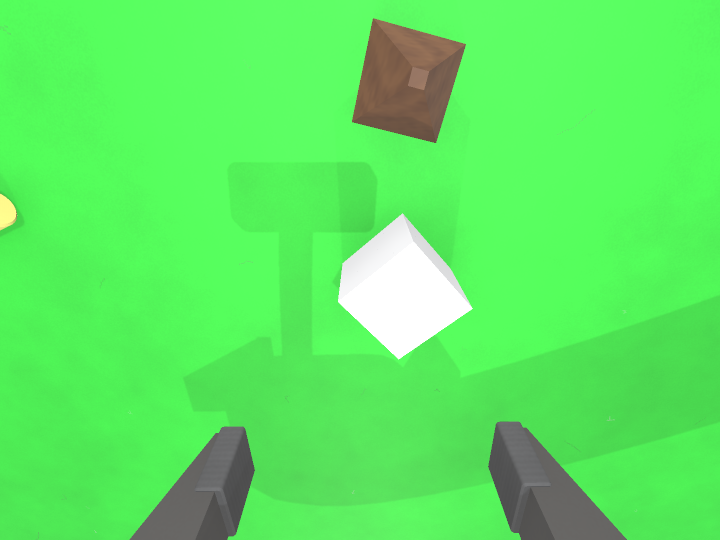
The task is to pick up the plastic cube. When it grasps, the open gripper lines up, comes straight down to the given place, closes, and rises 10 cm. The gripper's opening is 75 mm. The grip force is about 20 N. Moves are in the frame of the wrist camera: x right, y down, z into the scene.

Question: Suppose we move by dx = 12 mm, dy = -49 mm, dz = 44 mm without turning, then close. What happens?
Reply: It's held firmly, and lifts cleanly.

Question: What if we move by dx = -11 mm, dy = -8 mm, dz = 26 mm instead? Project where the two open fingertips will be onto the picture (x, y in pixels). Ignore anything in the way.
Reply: [242, 394] and [436, 390]
